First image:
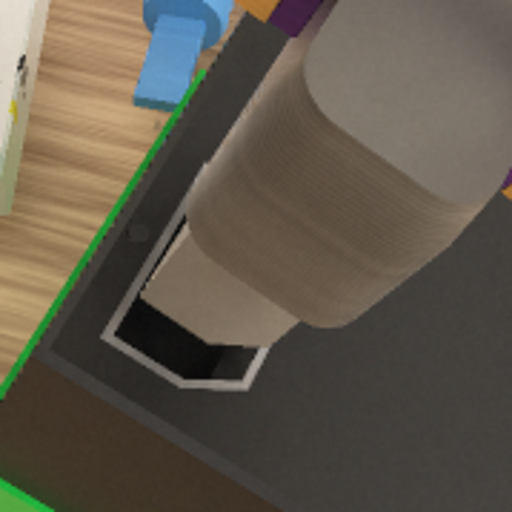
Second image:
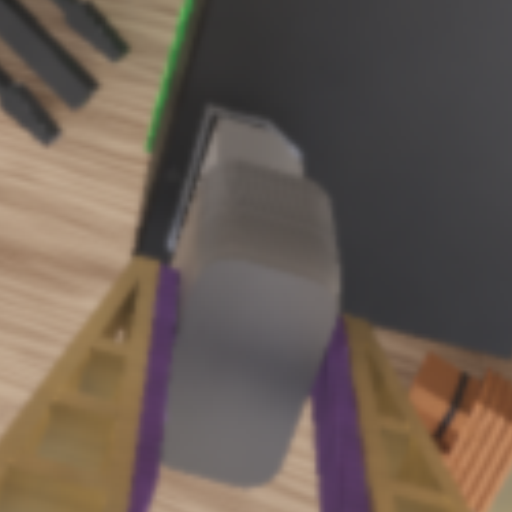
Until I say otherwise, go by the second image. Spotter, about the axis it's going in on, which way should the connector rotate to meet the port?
Counterclockwise
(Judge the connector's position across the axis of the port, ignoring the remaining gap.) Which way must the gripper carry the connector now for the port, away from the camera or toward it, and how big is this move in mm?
Away from the camera, 1.8 mm.
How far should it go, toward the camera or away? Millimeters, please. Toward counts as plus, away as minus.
-1.8 mm
